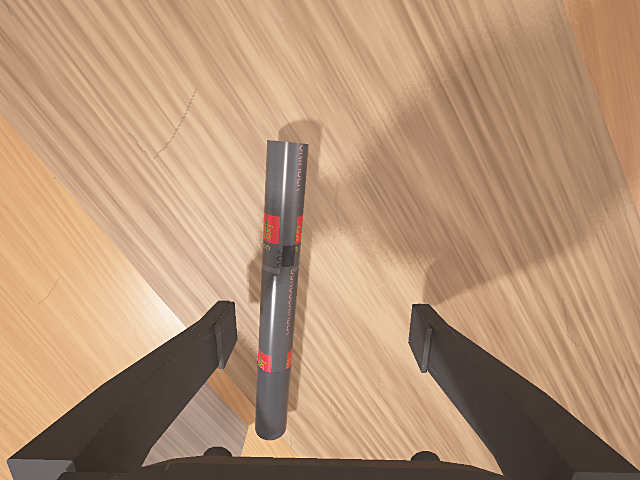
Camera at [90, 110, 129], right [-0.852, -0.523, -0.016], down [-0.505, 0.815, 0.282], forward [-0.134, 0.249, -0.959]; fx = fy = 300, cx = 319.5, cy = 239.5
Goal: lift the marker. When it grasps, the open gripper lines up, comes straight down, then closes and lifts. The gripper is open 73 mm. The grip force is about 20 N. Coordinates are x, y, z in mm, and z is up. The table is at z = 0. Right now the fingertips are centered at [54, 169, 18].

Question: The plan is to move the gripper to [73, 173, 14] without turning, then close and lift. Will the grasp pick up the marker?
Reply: No

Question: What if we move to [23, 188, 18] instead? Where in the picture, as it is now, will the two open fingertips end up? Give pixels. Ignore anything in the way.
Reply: [277, 384] and [439, 387]
